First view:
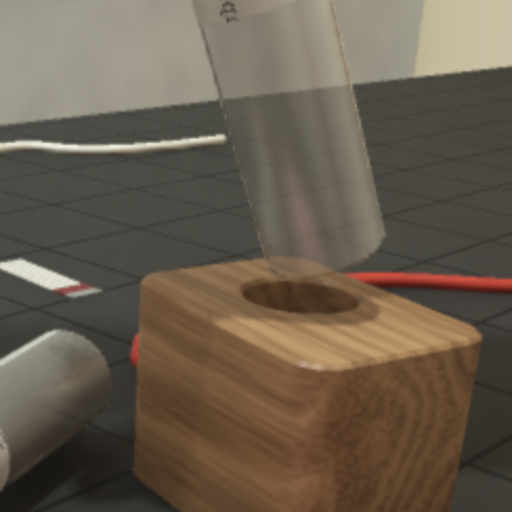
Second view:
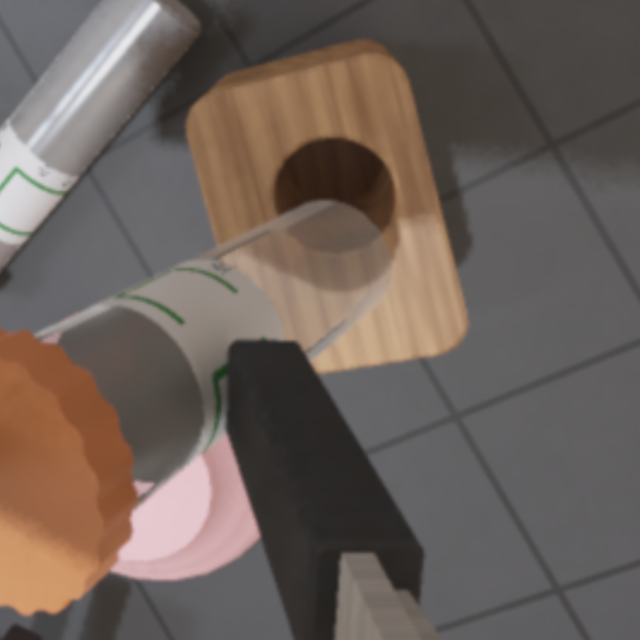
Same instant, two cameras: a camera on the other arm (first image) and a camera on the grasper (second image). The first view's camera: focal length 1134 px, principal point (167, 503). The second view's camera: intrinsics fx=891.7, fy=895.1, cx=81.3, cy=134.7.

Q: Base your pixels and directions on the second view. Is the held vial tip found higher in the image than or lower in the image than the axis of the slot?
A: Lower
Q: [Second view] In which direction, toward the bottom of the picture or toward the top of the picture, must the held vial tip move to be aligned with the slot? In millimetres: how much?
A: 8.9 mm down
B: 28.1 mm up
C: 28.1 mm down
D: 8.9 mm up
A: D
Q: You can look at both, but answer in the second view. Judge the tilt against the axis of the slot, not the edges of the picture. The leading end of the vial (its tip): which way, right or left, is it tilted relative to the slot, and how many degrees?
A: Right, 21.1°
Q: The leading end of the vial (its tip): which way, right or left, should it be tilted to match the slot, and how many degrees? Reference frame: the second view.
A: Left, 21.1°
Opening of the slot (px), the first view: (300, 294)
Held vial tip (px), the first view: (326, 253)
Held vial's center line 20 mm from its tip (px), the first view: (299, 147)
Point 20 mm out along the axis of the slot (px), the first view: (312, 188)
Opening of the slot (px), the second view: (333, 197)
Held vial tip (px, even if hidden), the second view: (332, 259)
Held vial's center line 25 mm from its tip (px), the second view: (273, 297)
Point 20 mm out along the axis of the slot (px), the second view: (333, 224)
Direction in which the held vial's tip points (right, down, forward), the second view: [0.60, -0.13, 0.79]
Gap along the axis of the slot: 10.3 mm
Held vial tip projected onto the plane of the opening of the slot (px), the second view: (332, 243)
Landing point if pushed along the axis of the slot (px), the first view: (320, 308)
